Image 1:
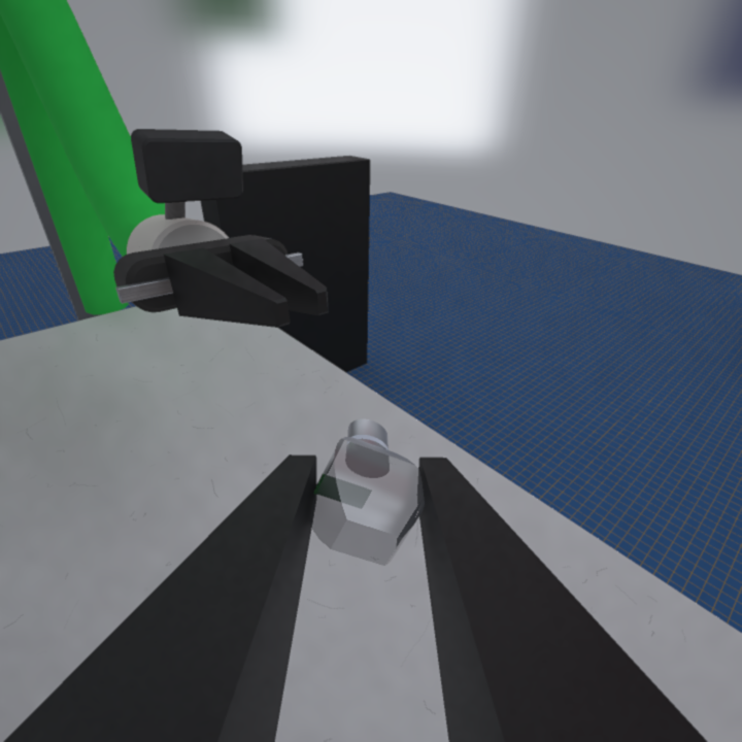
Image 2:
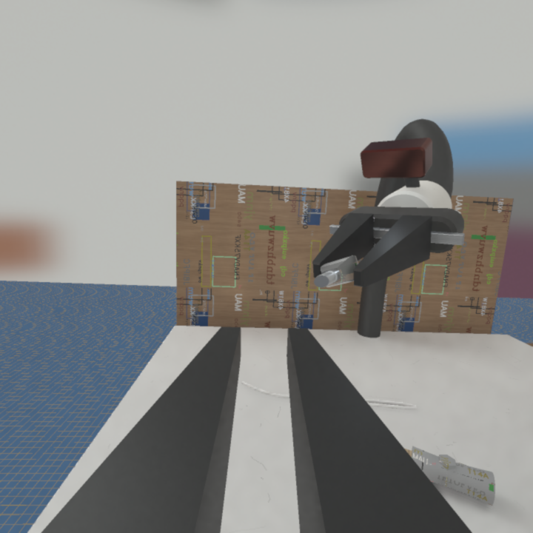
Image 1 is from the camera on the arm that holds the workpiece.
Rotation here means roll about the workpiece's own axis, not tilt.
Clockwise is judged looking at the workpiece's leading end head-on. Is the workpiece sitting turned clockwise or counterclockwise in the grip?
counterclockwise
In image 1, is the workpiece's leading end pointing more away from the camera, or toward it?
away
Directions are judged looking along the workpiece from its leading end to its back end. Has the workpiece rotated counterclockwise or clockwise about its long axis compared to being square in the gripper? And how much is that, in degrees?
23° counterclockwise
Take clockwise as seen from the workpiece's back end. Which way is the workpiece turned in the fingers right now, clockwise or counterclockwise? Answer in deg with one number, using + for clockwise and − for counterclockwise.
23
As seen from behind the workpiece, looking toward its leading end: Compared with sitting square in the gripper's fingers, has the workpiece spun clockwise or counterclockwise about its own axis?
clockwise
